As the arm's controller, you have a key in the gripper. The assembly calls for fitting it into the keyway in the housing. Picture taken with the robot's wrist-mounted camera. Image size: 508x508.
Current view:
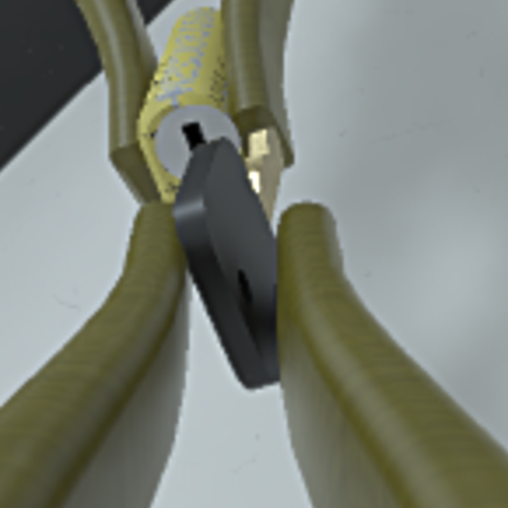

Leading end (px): [269, 137]
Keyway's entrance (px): [197, 144]
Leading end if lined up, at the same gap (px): [194, 158]
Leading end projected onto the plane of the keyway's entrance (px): [270, 123]

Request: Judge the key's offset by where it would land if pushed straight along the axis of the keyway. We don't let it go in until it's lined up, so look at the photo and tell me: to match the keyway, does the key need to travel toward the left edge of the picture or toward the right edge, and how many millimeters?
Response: Toward the left edge, 10.3 mm

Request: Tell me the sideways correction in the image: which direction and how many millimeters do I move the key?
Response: Left, 10.3 mm

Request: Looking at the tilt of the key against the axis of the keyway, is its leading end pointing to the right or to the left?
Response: Right

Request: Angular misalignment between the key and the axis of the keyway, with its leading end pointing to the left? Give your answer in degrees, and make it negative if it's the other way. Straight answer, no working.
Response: -4

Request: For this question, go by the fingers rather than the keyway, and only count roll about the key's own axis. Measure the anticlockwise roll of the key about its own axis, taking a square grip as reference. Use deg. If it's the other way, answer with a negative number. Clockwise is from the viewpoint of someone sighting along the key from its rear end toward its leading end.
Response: 22

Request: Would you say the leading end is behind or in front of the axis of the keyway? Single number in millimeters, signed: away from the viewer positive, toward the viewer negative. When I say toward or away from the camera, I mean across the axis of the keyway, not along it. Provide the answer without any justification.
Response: -5.2

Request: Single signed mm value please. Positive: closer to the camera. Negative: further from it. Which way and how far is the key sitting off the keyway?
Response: 5.2
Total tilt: 4 degrees
